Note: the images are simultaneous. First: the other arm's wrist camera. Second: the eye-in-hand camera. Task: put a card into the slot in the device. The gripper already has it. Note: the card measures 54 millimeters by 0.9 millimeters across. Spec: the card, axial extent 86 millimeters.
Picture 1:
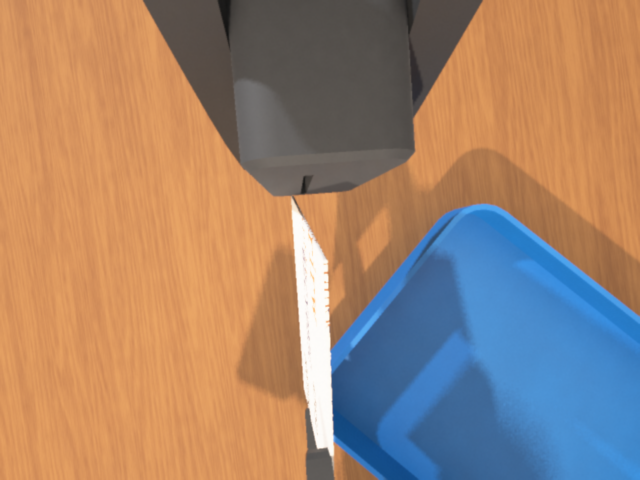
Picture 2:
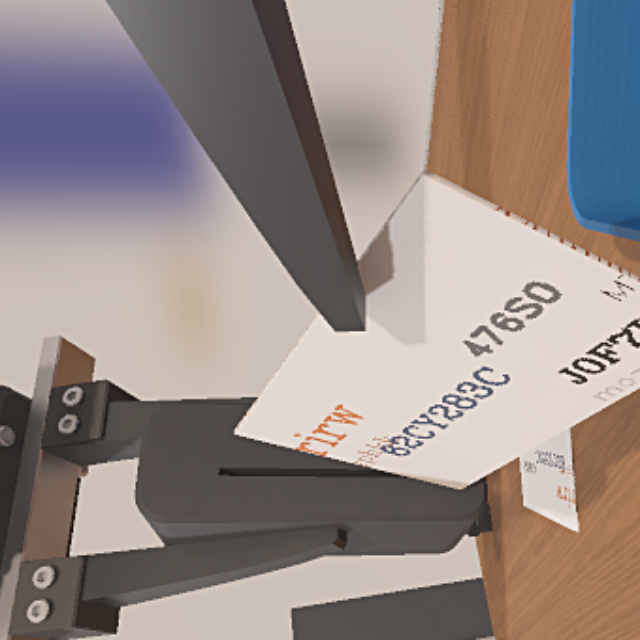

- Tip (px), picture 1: (304, 220)
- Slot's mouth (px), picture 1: (305, 187)
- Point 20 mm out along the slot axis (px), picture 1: (310, 259)
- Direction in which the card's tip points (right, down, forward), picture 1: [-0.04, -0.93, -0.38]
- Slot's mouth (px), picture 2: (344, 473)
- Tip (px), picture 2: (357, 462)
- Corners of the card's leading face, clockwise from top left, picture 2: (241, 432), (455, 485), (455, 488), (240, 436)
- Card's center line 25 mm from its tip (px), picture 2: (405, 423)
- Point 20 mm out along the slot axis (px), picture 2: (348, 441)
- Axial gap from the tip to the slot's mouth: 9.0 mm
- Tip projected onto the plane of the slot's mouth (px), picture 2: (354, 476)
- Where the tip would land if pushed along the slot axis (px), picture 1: (302, 188)
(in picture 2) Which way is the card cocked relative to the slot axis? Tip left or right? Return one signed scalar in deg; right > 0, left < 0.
-19
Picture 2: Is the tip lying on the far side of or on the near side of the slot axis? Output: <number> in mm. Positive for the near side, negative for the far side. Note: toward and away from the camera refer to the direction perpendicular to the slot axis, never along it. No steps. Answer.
0.4
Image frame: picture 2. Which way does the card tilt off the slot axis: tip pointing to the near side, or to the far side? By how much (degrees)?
2 degrees to the near side
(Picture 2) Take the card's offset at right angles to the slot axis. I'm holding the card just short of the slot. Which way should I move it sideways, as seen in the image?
Left.
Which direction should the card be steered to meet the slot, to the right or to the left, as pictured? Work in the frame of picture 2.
It should be steered to the left.
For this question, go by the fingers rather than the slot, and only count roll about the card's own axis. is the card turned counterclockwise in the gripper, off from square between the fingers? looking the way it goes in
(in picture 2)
no
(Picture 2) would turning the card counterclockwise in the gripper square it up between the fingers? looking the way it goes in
yes
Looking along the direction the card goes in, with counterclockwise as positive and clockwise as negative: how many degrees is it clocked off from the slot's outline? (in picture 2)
-7°
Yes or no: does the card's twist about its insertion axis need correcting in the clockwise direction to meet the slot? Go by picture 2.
No
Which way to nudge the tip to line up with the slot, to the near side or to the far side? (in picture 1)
Near side
